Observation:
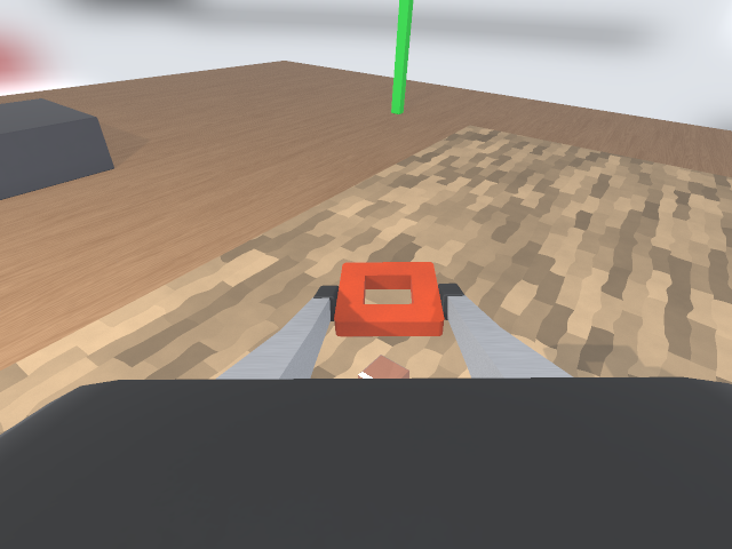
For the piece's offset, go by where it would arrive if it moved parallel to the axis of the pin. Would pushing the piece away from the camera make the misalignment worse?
Yes
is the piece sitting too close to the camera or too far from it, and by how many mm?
too far from the camera, 3.0 mm
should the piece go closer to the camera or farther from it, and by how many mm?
closer to the camera, 3.0 mm
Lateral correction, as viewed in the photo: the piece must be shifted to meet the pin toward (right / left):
Left
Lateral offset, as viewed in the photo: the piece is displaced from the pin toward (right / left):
Right
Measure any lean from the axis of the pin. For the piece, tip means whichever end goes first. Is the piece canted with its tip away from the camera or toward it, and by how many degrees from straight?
Tip away from the camera, 2.3°
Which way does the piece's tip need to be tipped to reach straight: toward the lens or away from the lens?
Toward the lens, by 2.3°.
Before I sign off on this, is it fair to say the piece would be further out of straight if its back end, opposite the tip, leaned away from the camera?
No
